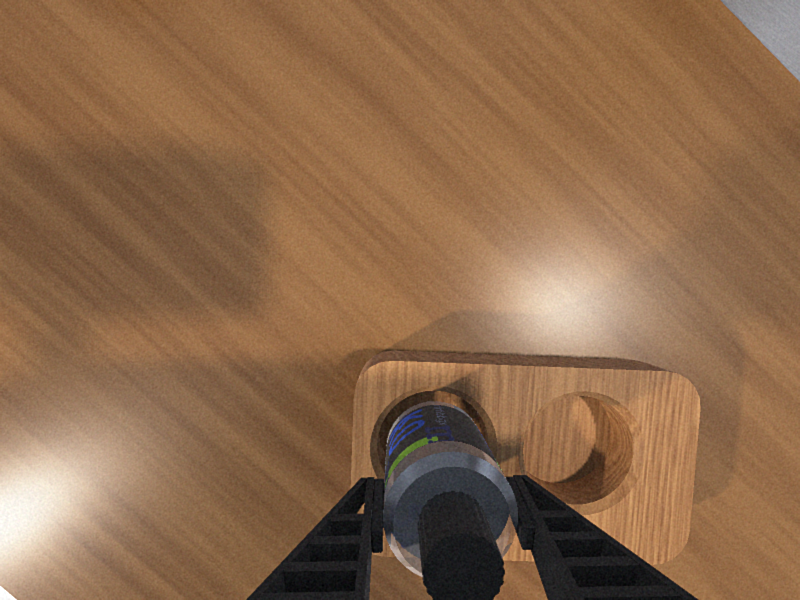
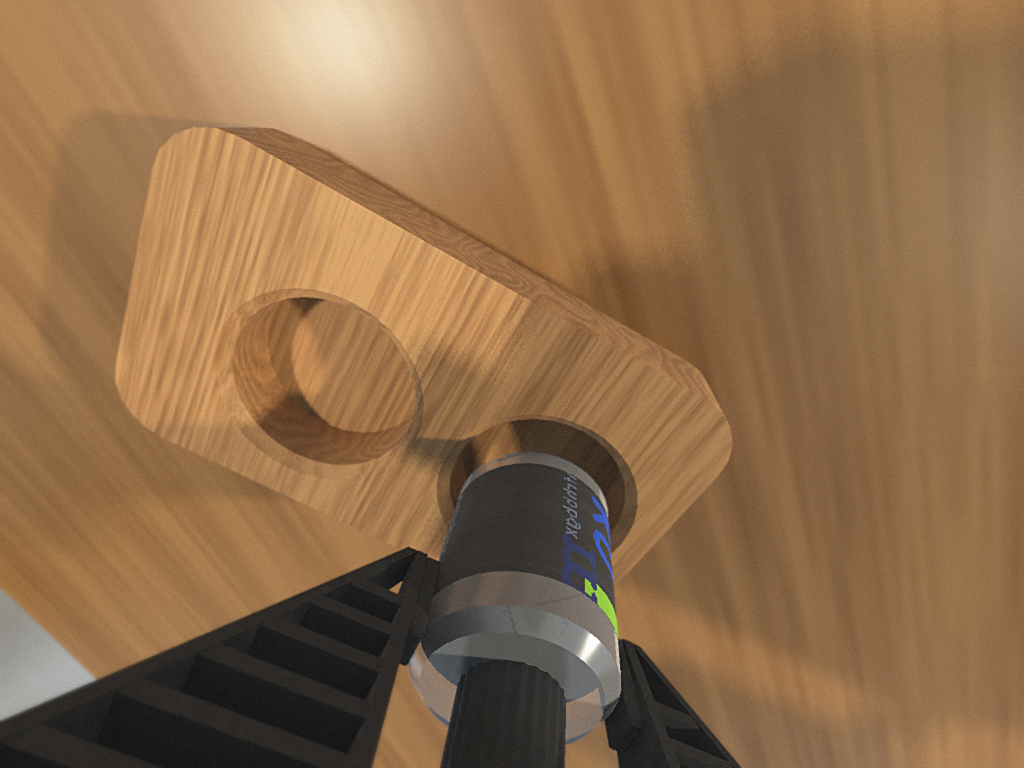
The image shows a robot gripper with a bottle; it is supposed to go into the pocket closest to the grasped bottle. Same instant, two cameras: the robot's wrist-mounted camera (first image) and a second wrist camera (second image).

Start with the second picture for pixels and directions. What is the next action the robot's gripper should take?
It's lined up and straight, so push it straight in.
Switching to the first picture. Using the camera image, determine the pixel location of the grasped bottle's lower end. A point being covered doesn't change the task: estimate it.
(433, 445)
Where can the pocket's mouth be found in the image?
(433, 448)
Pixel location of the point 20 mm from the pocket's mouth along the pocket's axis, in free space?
(442, 487)
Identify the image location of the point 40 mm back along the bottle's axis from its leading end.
(456, 542)
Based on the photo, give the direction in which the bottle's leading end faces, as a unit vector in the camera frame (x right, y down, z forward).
[-0.01, -0.05, 1.00]
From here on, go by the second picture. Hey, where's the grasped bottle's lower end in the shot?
(532, 507)
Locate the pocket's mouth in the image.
(535, 502)
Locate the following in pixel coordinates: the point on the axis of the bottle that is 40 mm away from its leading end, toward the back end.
(506, 740)
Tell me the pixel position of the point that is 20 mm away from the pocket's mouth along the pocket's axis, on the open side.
(526, 590)
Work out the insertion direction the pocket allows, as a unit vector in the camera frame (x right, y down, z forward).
[0.10, -0.44, 0.89]
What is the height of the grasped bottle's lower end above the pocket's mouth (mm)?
0.2 mm
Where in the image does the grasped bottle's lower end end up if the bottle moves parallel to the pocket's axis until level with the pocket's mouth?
(533, 506)
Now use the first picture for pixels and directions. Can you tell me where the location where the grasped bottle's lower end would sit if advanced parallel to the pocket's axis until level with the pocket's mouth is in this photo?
(433, 444)
